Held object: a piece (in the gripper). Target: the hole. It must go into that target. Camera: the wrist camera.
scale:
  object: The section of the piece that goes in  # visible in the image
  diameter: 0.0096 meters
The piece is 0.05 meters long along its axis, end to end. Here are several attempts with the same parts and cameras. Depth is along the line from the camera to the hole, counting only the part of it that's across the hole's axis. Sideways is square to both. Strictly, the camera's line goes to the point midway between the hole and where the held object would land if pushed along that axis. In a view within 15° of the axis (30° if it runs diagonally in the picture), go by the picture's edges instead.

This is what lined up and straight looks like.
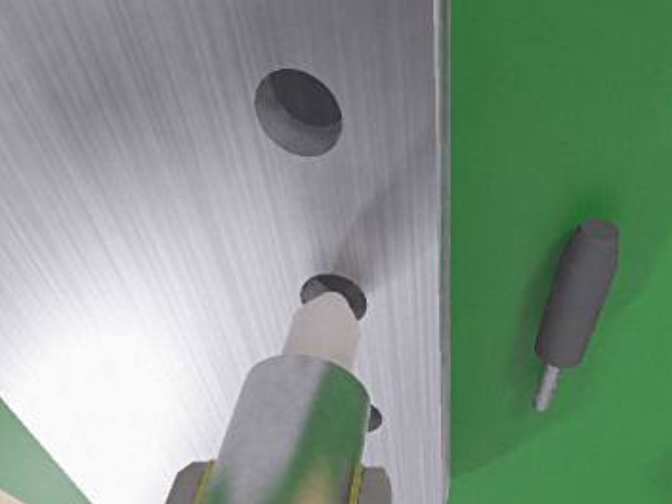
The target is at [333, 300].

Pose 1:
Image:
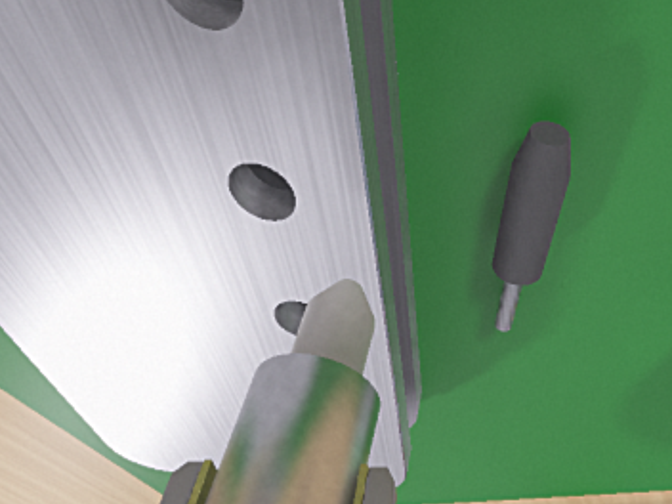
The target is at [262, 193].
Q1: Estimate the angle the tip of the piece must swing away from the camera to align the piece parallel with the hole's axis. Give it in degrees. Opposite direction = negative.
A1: 0

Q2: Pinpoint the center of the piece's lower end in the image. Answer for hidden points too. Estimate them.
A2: [349, 289]

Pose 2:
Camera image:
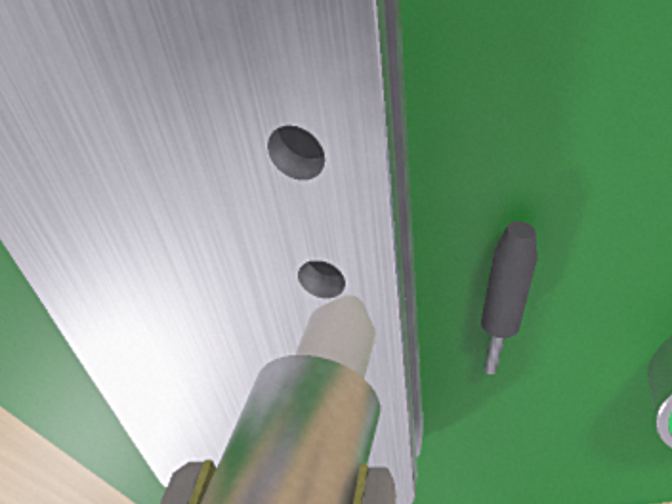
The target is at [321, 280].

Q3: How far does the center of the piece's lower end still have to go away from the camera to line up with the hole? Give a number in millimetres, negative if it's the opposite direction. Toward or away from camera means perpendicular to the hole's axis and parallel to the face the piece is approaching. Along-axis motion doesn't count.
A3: 24.8

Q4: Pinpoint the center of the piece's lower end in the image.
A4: [351, 305]

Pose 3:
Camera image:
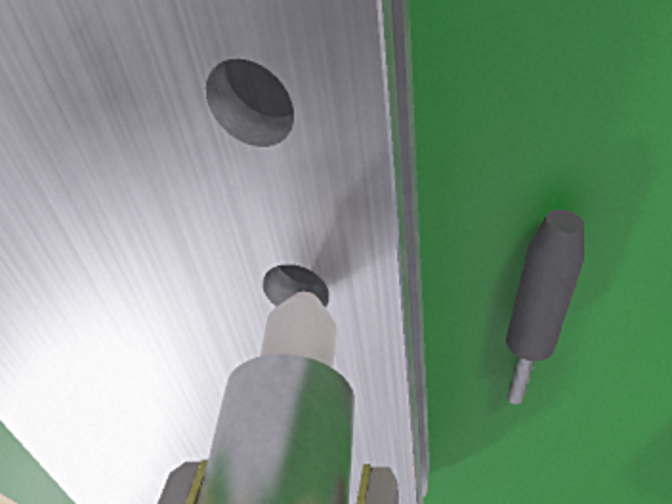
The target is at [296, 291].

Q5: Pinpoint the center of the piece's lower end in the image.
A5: [305, 302]
